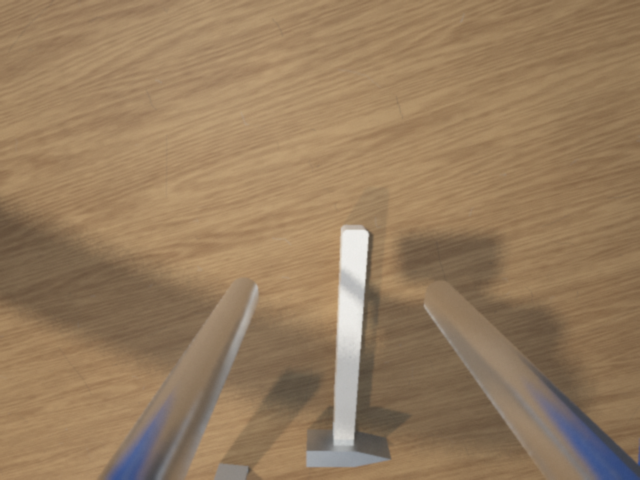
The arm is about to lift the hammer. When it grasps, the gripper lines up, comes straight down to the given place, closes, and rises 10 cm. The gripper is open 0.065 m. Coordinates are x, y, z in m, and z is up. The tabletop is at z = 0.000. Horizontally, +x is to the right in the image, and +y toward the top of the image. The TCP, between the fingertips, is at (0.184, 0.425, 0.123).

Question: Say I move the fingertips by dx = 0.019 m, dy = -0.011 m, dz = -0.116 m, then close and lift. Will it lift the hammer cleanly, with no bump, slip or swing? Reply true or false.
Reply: false

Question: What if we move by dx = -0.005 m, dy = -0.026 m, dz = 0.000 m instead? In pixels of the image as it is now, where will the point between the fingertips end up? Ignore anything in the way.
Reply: (328, 351)

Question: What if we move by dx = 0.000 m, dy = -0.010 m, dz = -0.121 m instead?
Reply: (329, 235)
